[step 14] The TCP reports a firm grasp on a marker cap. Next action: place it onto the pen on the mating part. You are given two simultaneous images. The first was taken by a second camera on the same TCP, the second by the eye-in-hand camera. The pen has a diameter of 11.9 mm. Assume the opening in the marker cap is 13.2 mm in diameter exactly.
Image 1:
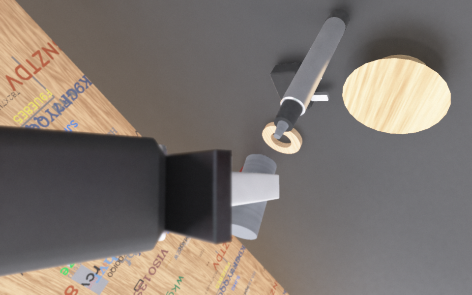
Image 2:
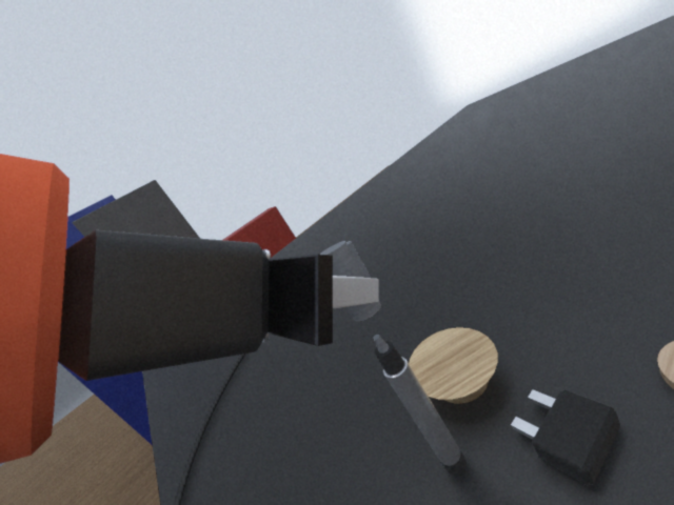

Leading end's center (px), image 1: [261, 162]
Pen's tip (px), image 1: [276, 136]
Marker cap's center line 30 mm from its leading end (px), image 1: [244, 218]
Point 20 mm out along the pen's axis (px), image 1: [260, 166]
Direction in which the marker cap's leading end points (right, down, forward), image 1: [0.30, -0.80, 0.52]
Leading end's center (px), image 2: [367, 312]
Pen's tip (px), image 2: [376, 336]
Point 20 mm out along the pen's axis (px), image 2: [358, 307]
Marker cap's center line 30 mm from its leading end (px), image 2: [337, 260]
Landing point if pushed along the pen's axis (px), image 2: [381, 335]
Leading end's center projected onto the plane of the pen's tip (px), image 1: [273, 138]
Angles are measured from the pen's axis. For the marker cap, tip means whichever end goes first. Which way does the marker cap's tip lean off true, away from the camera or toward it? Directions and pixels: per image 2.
Toward
